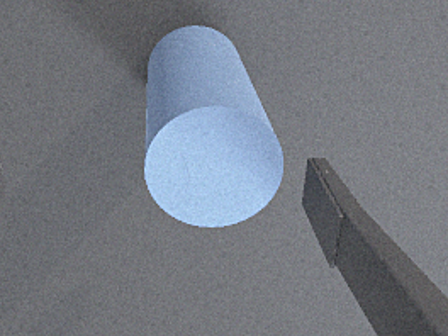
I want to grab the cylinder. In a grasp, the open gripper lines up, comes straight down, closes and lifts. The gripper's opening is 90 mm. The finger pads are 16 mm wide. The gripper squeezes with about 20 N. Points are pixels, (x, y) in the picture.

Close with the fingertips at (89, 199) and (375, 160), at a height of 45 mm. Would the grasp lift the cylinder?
No.
